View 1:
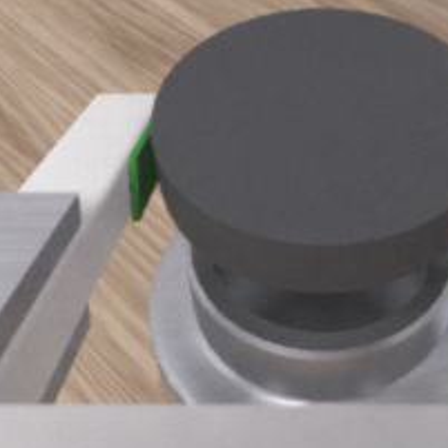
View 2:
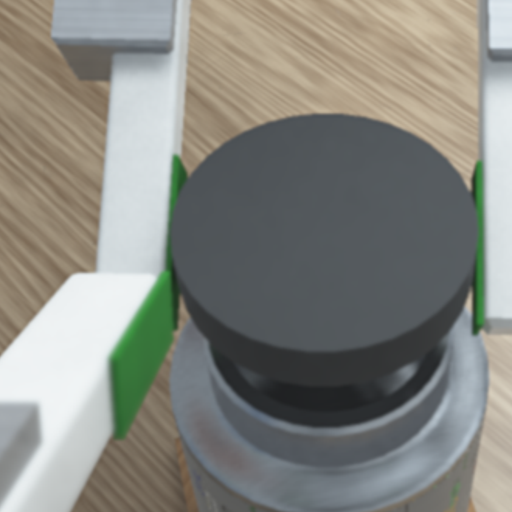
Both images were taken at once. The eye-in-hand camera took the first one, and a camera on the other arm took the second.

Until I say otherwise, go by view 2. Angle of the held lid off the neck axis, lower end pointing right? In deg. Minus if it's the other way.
0
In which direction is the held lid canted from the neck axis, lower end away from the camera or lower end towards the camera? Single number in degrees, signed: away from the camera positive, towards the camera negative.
0
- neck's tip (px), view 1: (323, 233)
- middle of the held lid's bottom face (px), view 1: (324, 157)
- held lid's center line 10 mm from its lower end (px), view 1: (324, 117)
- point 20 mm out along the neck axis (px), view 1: (324, 165)
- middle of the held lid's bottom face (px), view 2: (326, 260)
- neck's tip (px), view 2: (329, 321)
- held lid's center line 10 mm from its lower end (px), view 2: (325, 229)
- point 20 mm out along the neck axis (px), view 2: (327, 266)
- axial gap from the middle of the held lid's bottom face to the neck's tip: 21.9 mm
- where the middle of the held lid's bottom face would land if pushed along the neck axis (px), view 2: (329, 322)
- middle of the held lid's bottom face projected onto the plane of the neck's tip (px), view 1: (323, 233)
